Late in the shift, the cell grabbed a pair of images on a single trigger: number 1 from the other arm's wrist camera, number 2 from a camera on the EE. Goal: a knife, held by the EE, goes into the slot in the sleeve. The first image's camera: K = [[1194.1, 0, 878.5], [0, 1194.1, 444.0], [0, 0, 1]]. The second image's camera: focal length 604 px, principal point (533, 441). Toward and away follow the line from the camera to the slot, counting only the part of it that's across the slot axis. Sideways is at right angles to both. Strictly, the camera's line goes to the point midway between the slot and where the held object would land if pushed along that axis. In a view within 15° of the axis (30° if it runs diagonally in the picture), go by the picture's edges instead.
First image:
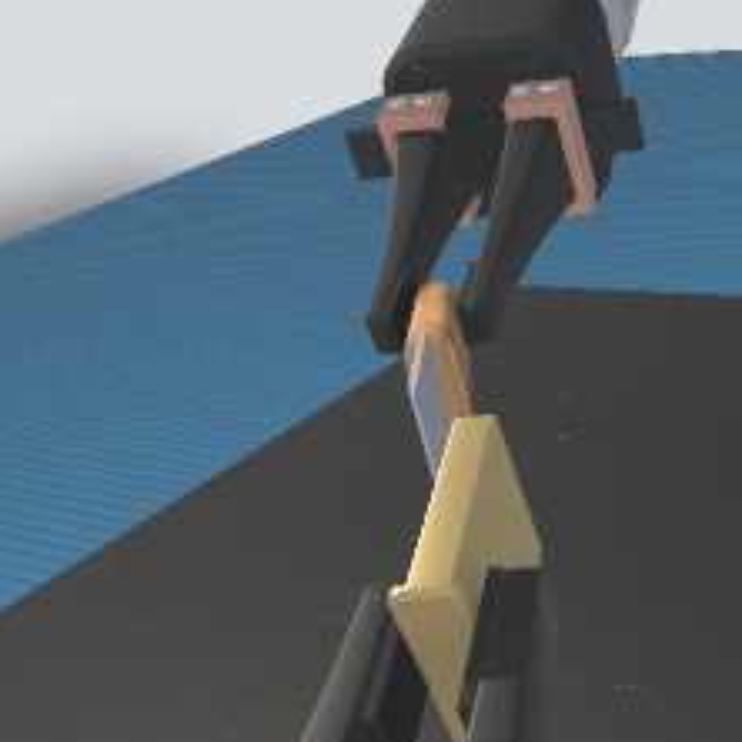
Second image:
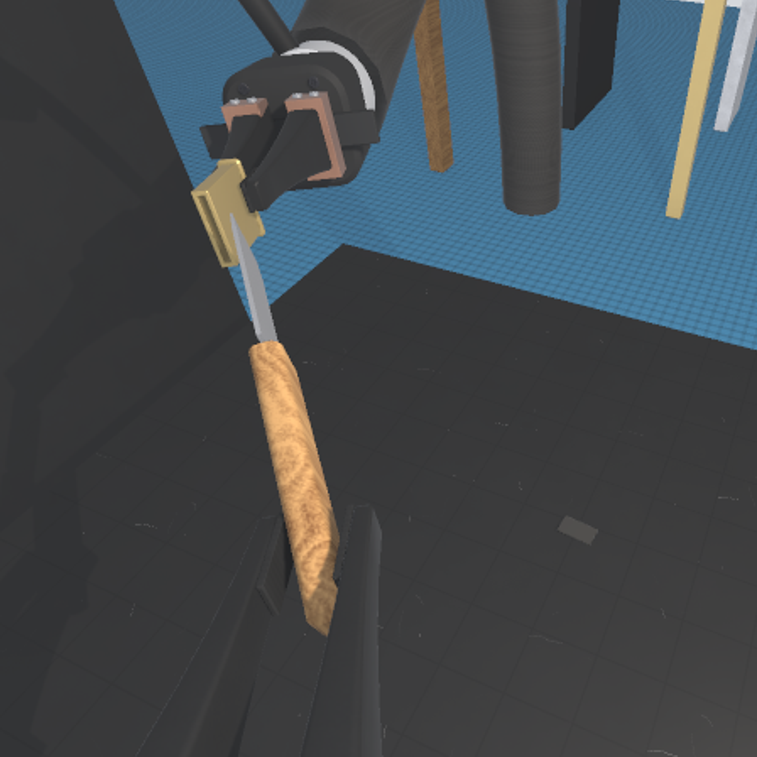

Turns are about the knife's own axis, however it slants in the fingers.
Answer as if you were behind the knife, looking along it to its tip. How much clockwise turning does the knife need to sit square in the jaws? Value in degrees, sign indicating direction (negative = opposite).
-3

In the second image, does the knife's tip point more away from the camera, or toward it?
away

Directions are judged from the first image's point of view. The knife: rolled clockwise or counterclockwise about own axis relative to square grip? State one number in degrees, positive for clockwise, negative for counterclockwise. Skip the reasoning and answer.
-3
